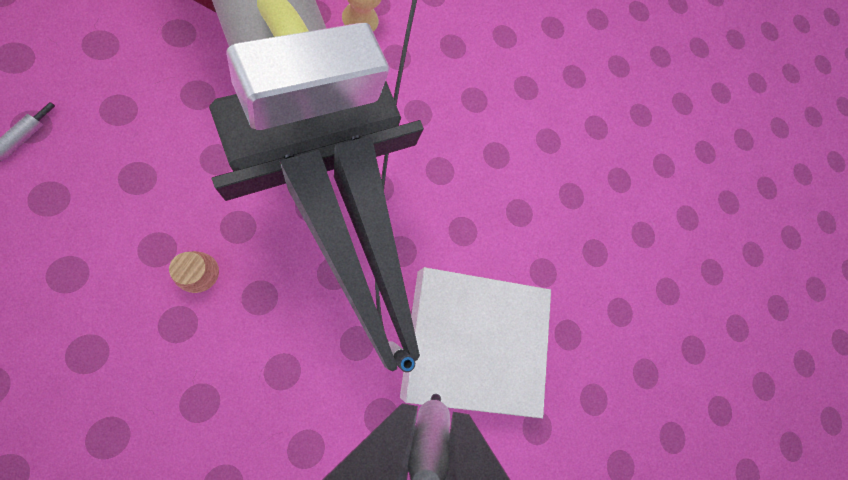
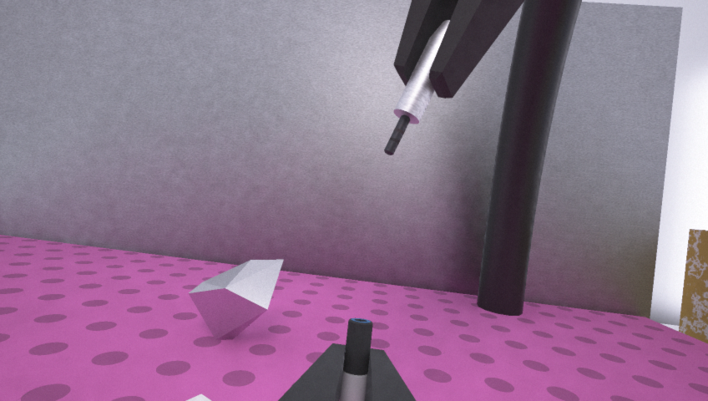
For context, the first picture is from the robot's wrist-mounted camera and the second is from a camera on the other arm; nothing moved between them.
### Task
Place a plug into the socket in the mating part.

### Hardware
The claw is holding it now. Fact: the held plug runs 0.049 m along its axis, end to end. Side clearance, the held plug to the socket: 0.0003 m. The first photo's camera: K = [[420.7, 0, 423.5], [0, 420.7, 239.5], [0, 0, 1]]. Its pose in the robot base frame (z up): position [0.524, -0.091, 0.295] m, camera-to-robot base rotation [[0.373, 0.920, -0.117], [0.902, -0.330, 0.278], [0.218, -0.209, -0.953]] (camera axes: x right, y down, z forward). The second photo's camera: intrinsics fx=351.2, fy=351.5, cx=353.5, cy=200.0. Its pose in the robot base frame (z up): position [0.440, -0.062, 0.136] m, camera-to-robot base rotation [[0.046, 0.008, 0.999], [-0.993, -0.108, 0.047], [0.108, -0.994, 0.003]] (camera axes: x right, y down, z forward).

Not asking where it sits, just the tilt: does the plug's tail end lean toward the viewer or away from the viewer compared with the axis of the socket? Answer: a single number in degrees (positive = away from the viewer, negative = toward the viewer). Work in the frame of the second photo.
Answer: -3
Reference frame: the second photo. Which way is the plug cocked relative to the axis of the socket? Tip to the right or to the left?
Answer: left
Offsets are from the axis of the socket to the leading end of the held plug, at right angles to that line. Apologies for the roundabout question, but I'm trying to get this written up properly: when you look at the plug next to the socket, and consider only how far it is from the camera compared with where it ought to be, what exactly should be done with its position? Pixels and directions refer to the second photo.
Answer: Move it farther from the camera
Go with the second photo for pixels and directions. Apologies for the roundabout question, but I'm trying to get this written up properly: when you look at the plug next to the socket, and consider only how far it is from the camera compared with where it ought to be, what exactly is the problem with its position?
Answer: It's too close to the camera
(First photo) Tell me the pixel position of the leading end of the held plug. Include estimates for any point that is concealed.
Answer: (436, 398)
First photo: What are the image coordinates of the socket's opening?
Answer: (407, 364)
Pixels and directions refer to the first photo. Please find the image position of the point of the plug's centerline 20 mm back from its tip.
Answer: (433, 424)
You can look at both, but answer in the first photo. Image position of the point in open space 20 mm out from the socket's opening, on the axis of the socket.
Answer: (419, 374)
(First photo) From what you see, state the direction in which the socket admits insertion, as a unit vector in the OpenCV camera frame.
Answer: [-0.27, 0.08, 0.96]
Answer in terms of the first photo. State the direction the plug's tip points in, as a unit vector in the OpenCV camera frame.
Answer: [0.07, 0.01, 1.00]
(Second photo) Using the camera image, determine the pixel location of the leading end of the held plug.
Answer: (388, 153)
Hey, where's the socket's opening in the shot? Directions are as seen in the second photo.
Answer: (360, 320)
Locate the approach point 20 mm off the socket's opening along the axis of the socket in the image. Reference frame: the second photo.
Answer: (367, 256)
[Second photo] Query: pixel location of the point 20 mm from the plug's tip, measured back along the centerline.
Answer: (413, 101)
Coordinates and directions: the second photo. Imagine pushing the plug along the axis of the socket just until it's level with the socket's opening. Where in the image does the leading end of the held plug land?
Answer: (370, 322)
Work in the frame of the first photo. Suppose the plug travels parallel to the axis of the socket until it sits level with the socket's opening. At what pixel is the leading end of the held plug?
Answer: (400, 364)
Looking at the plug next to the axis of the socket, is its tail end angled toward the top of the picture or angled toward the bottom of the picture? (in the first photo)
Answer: down
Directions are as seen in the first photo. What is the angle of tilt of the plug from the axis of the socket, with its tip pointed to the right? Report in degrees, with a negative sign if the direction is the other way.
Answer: 20
